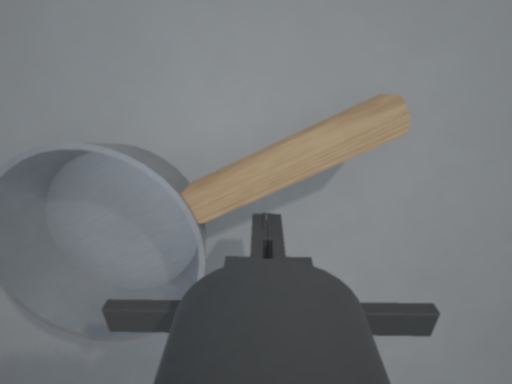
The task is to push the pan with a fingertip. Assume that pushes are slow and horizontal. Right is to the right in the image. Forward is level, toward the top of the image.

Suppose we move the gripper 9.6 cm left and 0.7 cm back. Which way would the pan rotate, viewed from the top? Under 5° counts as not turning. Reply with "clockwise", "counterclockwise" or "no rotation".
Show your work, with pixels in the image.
The push goes from [266, 226] to [113, 234].
In the image, it goes mostly left.
The center of mass is at [128, 227]. Projected to the push's height, it's at [119, 236].
The push's line passes through the center of mass.
Pushing left, through the center of mass, slides it with almost no turn.
Answer: no rotation
